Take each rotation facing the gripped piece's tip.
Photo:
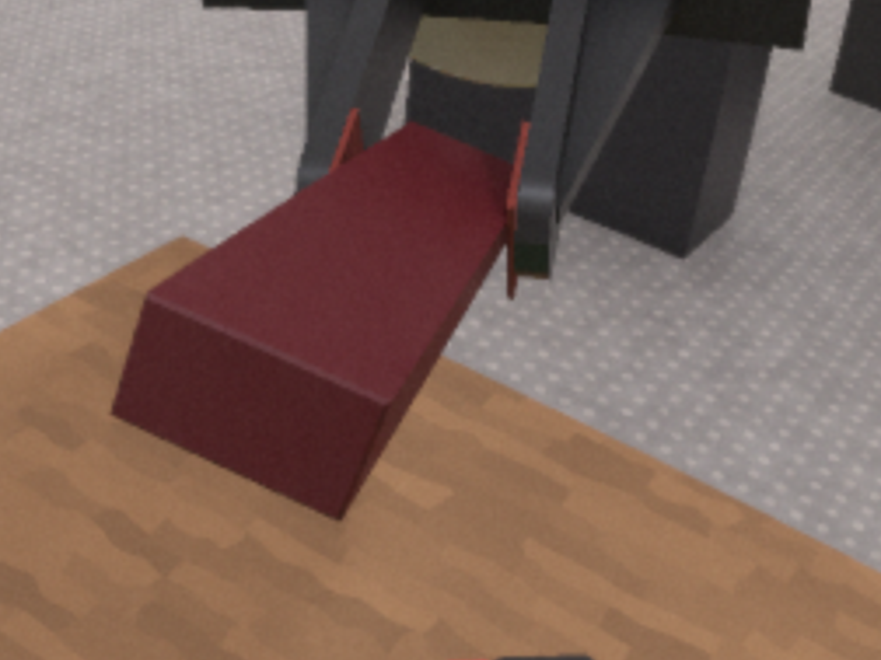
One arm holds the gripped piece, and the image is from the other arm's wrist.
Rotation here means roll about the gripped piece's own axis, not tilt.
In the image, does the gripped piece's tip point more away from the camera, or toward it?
toward

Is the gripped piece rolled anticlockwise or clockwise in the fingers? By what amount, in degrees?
18 degrees clockwise

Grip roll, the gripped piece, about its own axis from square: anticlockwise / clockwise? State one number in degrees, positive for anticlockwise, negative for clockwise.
-18
